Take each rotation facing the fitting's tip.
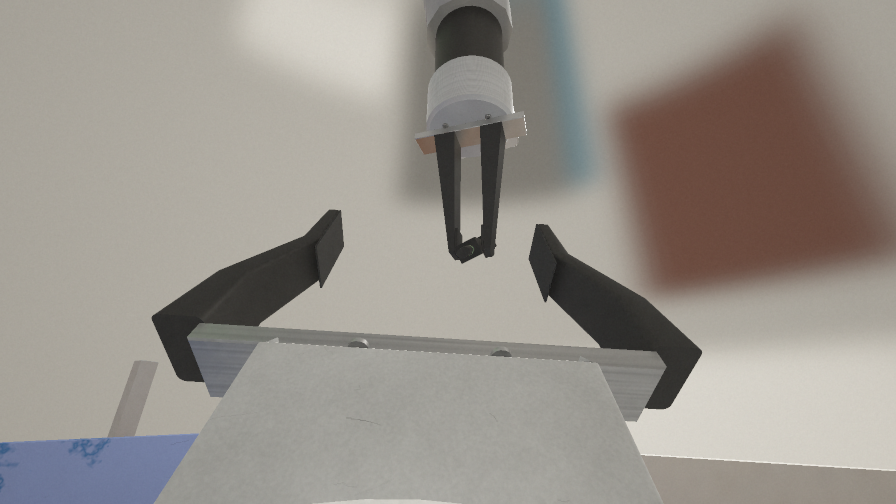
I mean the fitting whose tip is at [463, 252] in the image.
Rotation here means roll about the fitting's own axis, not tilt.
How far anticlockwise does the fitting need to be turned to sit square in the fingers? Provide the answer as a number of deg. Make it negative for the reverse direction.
-20.8
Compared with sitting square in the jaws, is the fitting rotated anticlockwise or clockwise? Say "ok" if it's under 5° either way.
Anticlockwise
